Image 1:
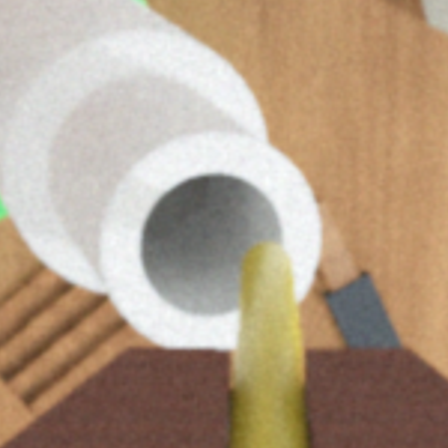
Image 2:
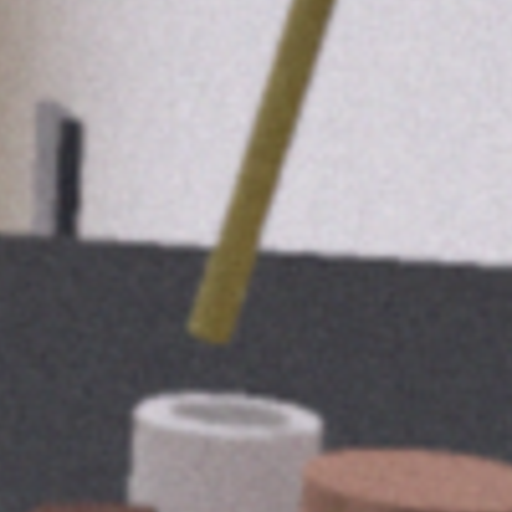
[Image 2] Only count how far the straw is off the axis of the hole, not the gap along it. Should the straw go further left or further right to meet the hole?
right

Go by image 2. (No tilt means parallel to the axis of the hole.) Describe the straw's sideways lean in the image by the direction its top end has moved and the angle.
Right, 12.8°

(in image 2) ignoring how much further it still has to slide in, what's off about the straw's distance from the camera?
it's too far

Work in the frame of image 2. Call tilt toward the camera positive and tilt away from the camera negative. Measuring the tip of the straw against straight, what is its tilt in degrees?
-9.9°

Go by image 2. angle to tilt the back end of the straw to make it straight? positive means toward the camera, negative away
-9.9°

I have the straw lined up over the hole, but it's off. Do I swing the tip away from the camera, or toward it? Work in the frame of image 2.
Toward the camera.
